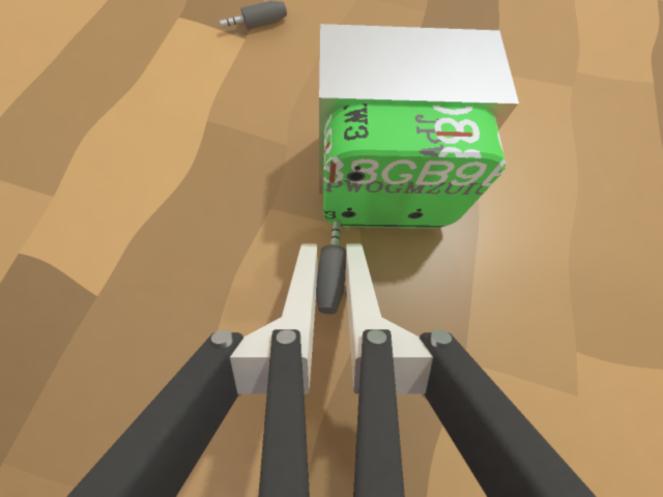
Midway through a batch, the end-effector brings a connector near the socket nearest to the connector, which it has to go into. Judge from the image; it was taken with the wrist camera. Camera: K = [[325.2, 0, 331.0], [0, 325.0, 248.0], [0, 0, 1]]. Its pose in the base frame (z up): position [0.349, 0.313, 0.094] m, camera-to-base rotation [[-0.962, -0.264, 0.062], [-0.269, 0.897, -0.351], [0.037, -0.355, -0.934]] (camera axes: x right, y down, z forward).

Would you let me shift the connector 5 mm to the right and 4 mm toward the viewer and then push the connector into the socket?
No. Swing the connector's rear end 5° to the right and 11° away from the viewer, pivoting on its tip. Then make that move, and push it straight in.
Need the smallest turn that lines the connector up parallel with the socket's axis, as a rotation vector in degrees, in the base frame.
[-10, -3, 6]
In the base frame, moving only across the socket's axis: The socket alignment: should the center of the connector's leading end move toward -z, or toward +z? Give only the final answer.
+z
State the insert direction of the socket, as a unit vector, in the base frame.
[0.27, -0.96, 0.00]
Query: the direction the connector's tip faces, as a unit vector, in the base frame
[0.17, -0.97, -0.18]
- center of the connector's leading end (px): [336, 222]
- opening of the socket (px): [348, 214]
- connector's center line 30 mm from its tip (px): [329, 289]
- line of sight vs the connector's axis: 54°
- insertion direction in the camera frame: [0.00, -0.93, 0.36]
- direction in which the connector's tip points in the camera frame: [0.10, -0.85, 0.52]
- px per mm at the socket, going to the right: 2.5
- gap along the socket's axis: 2 mm
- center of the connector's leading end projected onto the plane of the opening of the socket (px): [336, 218]
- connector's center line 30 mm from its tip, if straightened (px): [337, 294]
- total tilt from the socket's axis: 12°
